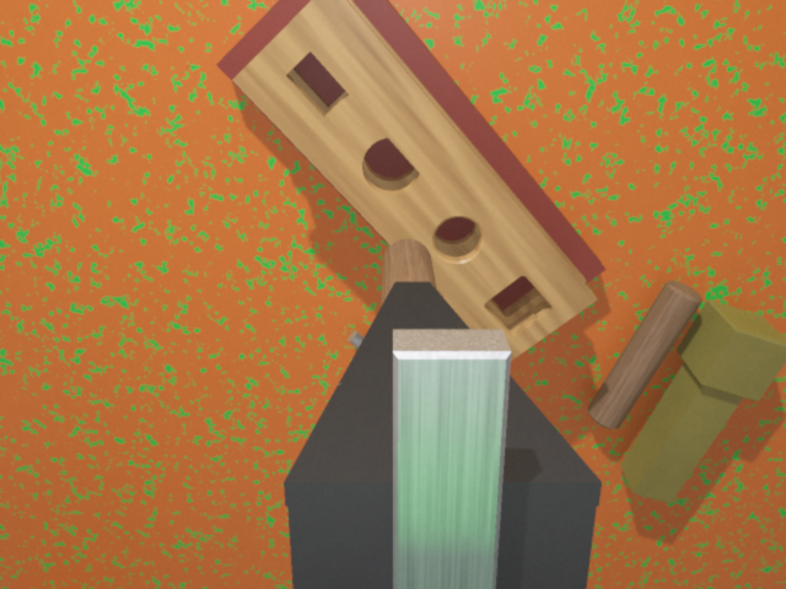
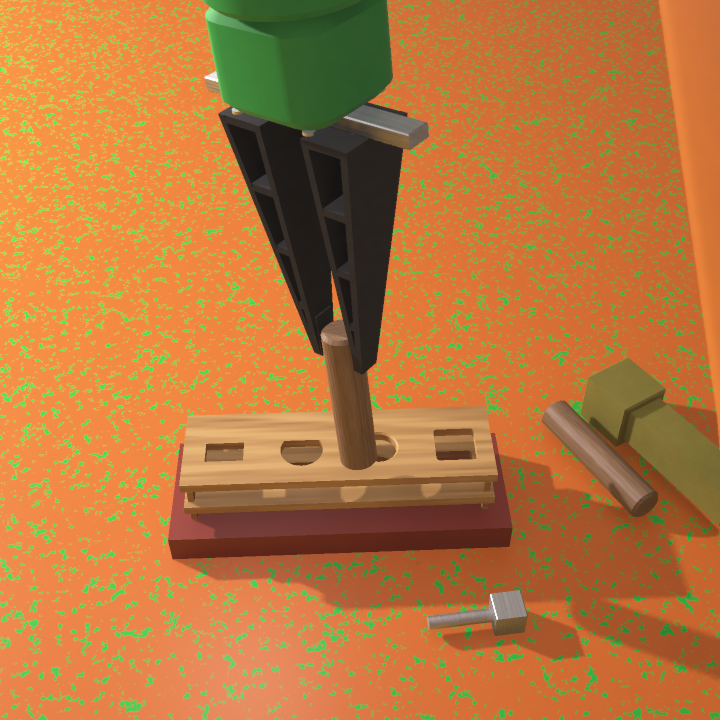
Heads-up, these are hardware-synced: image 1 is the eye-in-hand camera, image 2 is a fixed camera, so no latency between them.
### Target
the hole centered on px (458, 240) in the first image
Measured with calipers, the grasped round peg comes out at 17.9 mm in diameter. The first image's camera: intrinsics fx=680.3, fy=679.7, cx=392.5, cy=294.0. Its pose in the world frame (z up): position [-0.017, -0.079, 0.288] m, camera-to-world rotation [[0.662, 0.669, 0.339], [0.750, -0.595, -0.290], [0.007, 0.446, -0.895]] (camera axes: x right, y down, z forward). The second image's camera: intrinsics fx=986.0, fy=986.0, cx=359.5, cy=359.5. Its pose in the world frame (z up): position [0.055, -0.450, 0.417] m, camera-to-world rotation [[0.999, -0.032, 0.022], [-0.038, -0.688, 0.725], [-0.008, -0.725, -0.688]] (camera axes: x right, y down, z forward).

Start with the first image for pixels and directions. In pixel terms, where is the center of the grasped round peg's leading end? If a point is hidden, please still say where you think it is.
(407, 260)

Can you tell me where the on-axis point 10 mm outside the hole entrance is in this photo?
(460, 250)

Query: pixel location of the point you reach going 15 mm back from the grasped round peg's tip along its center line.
(407, 273)

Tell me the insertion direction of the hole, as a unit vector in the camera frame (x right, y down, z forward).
[-0.01, -0.45, 0.89]

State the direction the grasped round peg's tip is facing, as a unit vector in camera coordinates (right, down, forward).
[0.00, -0.35, 0.94]

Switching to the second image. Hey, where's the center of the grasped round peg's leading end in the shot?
(359, 458)

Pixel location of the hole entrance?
(378, 446)

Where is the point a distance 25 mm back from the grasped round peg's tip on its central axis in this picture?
(353, 420)

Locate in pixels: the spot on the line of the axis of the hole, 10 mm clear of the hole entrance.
(378, 433)

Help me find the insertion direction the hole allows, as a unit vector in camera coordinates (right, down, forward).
[0.01, 0.73, 0.69]

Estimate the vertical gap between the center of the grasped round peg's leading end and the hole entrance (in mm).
11.2

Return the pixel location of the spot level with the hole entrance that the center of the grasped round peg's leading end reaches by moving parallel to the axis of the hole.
(359, 474)

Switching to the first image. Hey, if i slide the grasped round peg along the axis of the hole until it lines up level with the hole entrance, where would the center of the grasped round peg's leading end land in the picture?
(406, 249)

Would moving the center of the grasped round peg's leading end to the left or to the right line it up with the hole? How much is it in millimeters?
20.0 mm right

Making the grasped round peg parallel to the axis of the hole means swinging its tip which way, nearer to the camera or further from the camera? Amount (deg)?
6 degrees nearer

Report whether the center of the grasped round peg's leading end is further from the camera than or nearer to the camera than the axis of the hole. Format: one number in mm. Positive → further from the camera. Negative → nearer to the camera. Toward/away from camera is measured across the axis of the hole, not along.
0.3
